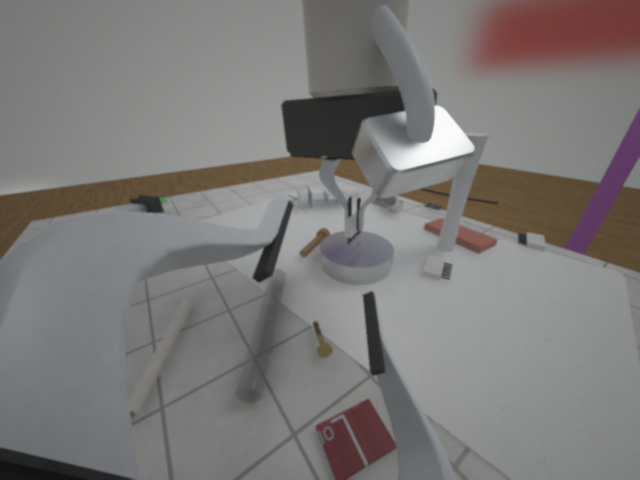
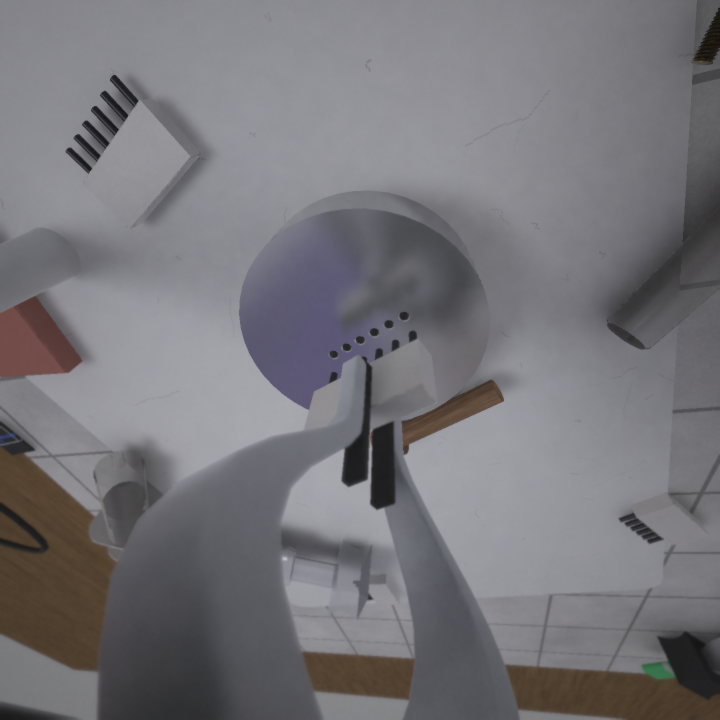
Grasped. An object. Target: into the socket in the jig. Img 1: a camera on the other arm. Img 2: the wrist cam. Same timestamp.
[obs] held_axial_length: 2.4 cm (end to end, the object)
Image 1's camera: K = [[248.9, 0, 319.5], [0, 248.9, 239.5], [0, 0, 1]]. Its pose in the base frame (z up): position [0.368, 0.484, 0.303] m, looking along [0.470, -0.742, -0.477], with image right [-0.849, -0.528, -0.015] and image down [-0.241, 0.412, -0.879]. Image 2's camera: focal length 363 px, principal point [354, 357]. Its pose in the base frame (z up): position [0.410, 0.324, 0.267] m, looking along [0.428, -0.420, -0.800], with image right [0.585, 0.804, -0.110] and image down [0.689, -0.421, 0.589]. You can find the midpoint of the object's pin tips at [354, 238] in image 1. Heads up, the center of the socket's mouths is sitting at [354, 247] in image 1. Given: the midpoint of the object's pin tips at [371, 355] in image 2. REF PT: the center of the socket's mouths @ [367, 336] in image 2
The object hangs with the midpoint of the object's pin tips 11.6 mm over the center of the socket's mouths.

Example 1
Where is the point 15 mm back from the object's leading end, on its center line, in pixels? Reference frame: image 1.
[354, 223]
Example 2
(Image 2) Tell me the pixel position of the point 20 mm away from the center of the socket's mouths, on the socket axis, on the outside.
[360, 380]
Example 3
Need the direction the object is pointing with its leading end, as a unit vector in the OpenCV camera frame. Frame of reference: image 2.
[0.09, -0.61, 0.79]
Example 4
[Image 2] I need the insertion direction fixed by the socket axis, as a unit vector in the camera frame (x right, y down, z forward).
[0.11, -0.59, 0.80]
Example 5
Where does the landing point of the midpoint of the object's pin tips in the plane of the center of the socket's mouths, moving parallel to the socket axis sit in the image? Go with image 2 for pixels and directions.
[374, 332]
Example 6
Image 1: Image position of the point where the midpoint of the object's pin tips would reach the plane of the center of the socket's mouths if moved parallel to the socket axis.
[353, 248]
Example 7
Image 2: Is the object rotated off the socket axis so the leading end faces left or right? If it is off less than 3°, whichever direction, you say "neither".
neither
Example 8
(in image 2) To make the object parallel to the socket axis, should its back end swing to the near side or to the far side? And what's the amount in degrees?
1° to the near side
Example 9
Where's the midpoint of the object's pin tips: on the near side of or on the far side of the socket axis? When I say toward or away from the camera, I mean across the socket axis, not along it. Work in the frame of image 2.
near side
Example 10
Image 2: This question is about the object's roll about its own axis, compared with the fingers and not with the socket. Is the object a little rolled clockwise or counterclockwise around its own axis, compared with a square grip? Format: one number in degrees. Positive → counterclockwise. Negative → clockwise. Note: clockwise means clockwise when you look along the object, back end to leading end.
-1
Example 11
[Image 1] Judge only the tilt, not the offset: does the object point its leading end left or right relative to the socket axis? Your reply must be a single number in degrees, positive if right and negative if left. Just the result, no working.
+1
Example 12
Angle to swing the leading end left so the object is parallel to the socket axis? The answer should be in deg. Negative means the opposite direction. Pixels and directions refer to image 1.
+1
